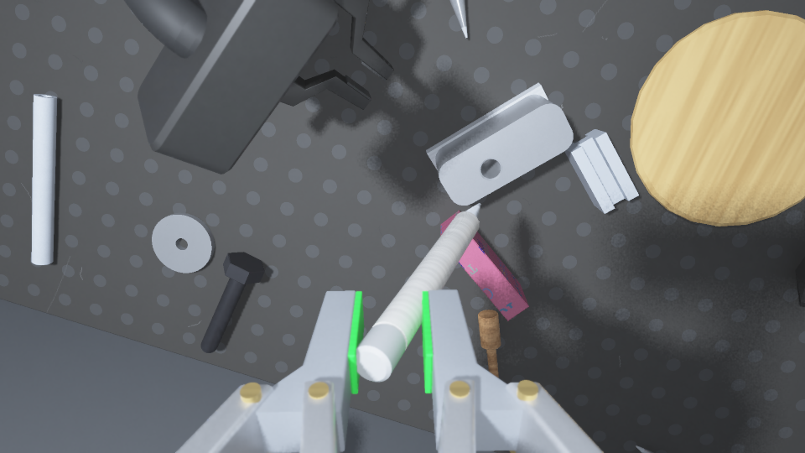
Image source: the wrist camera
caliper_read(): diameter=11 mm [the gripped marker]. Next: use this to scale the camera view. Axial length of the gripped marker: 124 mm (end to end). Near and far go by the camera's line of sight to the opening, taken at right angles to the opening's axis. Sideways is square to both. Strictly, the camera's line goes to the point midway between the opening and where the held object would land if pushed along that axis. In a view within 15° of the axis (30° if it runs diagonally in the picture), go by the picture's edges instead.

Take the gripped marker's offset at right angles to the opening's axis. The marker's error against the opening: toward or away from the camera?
Toward
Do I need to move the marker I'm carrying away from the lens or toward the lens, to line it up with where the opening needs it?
I need to move it away from the lens.
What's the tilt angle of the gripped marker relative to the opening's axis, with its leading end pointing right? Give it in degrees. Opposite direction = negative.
+19
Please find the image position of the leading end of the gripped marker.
(479, 204)
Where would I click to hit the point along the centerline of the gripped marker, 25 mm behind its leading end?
(466, 223)
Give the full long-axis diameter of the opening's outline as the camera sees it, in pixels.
21
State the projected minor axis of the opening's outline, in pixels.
19
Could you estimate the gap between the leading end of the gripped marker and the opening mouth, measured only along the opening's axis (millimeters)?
58.0
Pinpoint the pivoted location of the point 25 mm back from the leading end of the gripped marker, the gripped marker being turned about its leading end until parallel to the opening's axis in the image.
(487, 224)
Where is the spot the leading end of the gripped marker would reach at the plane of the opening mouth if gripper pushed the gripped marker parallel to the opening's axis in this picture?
(465, 169)
